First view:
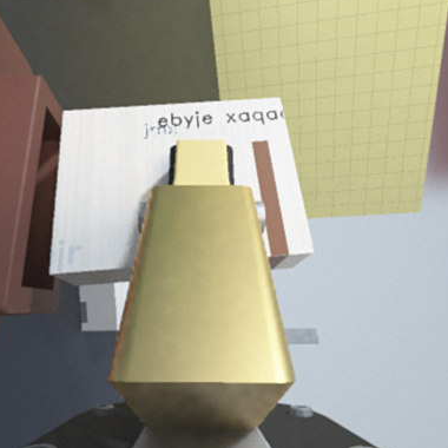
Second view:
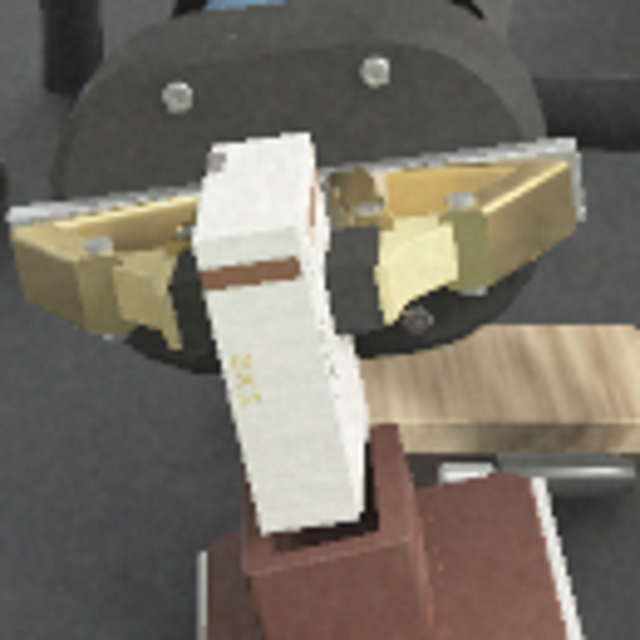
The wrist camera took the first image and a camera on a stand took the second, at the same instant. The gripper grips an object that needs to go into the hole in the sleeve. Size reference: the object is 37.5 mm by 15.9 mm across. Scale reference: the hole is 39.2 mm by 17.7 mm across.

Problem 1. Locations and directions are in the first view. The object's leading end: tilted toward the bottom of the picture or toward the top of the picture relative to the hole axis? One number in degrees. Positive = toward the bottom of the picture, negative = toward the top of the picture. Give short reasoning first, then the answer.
Leading end at (69, 198)
50 mm back along its center line: (281, 183)
If it were straight, that would be at (281, 198)
The difference has a component of 15.7 px toward the top of the picture
At about 4.18 px/mm, that's 15.7 / 4.18 = 3.8 mm
Its back end leans asin(3.8 / 50) = 4° that way, so its leading end points toward the bottom of the picture
Final answer: +4
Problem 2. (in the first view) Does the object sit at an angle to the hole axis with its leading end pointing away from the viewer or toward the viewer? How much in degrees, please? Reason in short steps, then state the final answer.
Leading end at (69, 198)
50 mm back along its center line: (281, 183)
If it were straight, that would be at (281, 198)
The difference has a component of 1.1 px toward the viewer
At about 1.26 px/mm, that's 1.1 / 1.26 = 0.9 mm
Its back end leans asin(0.9 / 50) = 1° that way, so its leading end points away from the viewer
Final answer: Away, 1°
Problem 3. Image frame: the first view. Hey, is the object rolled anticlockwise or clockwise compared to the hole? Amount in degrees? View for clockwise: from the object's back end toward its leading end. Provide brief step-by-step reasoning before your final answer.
Across its leading end, its midline runs from (63, 280) to (73, 130)
Matched to the hole, that would run from (66, 281) to (71, 126)
So it's rolled about 5° clockwise
Final answer: Clockwise, 5°
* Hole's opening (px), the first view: (49, 200)
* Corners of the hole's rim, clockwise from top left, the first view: (46, 105), (69, 141), (53, 290), (20, 286)
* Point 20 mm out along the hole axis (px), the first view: (137, 200)
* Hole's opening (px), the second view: (323, 493)
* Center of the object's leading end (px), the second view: (316, 471)
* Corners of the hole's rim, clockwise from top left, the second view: (269, 458), (369, 436), (380, 531), (272, 555)
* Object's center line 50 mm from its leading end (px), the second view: (253, 191)
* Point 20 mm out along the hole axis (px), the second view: (294, 384)
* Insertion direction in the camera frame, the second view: [0.18, 0.85, 0.50]
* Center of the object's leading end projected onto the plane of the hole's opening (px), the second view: (322, 495)
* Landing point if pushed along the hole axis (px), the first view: (50, 198)
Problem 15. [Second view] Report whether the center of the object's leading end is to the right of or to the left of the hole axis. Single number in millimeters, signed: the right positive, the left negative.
-0.1
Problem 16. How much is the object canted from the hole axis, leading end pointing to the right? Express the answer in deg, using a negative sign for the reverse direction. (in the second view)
-2
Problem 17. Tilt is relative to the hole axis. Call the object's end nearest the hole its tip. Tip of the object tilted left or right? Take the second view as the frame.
Left
